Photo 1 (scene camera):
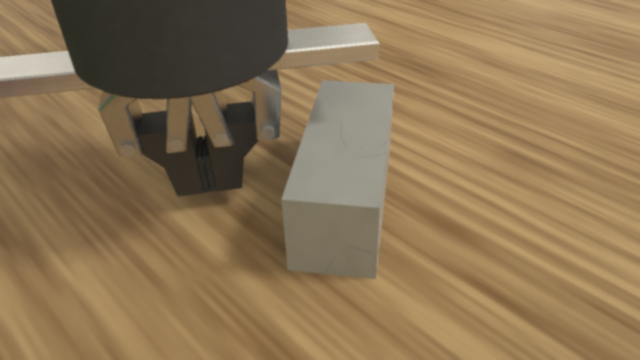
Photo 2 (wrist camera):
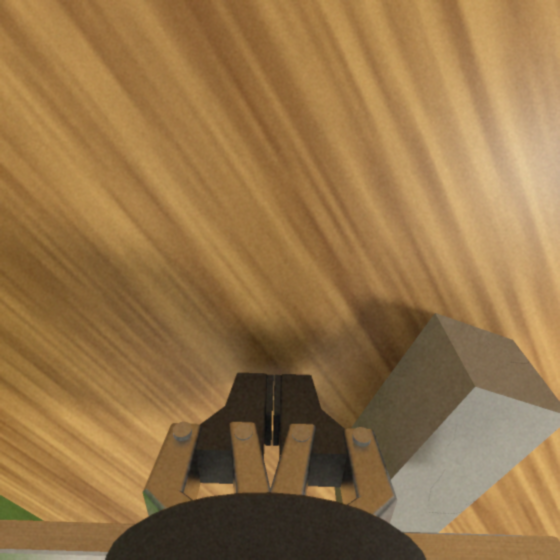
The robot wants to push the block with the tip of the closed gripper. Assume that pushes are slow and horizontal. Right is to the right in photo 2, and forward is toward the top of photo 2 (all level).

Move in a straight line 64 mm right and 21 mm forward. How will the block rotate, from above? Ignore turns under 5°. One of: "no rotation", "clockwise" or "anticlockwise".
clockwise

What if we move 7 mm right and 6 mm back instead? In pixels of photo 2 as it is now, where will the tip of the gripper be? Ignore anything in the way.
(294, 402)

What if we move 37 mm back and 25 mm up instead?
(272, 538)

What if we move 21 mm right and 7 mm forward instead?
(342, 374)
